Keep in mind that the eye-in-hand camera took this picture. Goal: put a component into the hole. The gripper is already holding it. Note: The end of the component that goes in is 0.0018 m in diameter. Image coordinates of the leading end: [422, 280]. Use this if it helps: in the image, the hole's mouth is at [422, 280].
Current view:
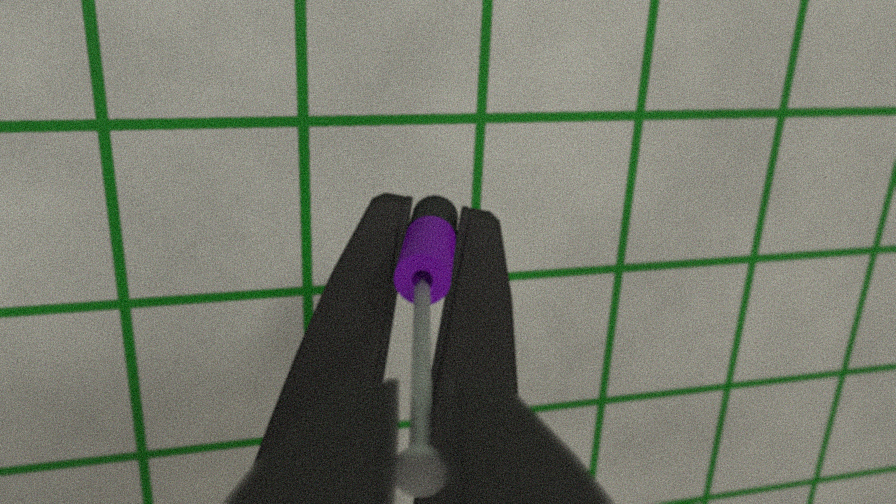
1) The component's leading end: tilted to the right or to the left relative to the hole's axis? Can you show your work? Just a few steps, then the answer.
Leading end at [422, 280]
30 mm back along its center line: [420, 427]
If it were straight, that would be at [392, 427]
The difference has a component of 27.8 px to the right
At about 12.06 px/mm, that's 27.8 / 12.06 = 2.3 mm
Its rear end leans asin(2.3 / 30) = 4° that way, so its leading end points to the left
Answer: Left
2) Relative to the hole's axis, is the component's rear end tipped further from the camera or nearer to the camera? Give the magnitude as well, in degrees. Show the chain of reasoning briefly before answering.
If it were straight, the component would be seen about 24° from end-on
It's seen about 24° from end-on
Its rear end leans 24 - 24 = 0°
Answer: 0°
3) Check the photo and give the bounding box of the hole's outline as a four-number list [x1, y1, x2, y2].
[411, 270, 433, 289]
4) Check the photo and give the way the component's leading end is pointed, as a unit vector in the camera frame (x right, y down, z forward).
[-0.03, -0.37, 0.93]
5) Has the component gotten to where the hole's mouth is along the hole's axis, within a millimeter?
Yes
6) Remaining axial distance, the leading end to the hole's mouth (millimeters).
0.2 mm
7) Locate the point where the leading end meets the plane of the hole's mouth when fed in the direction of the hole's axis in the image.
[422, 280]
